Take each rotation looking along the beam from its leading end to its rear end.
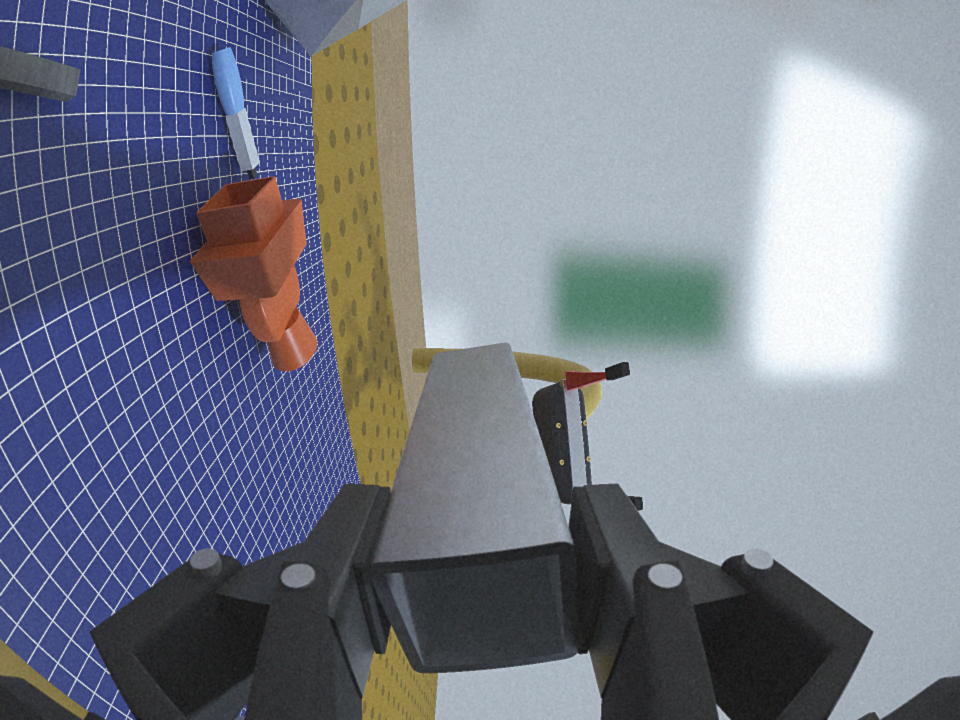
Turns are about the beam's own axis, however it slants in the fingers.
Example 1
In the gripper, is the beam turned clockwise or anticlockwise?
clockwise

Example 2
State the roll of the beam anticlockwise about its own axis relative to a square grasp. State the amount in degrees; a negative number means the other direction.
-9
